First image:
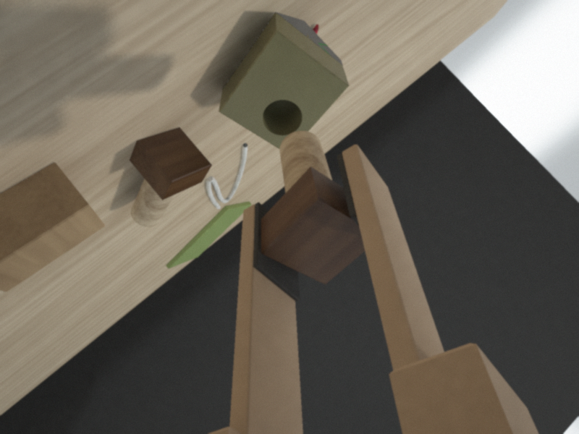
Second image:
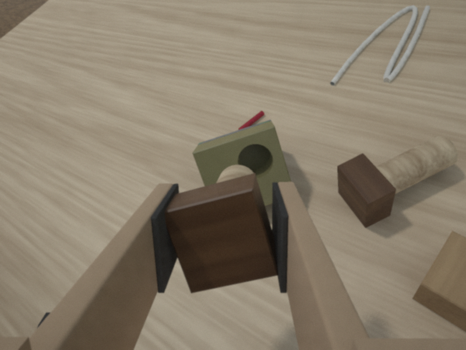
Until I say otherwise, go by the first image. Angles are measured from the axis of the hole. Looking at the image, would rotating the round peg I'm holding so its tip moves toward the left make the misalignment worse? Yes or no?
Yes
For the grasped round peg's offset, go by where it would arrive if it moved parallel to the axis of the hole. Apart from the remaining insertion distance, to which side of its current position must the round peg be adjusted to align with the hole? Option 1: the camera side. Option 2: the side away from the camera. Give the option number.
2
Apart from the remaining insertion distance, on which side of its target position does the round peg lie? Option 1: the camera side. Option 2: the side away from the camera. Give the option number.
1
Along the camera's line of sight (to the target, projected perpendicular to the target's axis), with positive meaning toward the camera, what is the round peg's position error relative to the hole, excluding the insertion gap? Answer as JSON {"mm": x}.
{"mm": 5.7}
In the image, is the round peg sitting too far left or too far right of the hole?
Right
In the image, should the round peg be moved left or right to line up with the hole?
Left
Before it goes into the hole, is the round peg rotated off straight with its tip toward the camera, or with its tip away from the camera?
It's rotated with its tip away from the camera.
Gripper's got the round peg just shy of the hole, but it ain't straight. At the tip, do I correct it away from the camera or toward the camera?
Toward
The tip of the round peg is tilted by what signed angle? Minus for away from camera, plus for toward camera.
-2°
